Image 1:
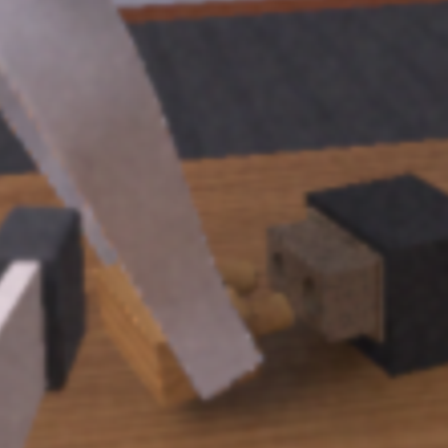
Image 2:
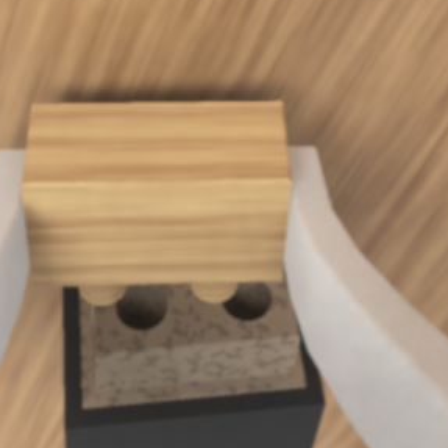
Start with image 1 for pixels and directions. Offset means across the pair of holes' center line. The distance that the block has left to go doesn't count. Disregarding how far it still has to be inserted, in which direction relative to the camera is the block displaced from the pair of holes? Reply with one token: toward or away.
toward
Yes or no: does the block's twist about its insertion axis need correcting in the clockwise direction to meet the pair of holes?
No
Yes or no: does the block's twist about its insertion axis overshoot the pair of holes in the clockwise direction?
Yes
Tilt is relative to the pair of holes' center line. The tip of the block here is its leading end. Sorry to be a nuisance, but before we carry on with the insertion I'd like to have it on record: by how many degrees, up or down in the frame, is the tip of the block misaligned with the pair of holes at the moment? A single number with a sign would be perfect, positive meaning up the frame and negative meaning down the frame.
+5.1°
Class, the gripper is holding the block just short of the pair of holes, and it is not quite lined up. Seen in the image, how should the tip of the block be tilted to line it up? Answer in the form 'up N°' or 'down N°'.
down 5.1°
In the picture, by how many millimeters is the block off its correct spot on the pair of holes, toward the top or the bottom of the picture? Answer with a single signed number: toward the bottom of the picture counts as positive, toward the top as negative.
+0.9 mm
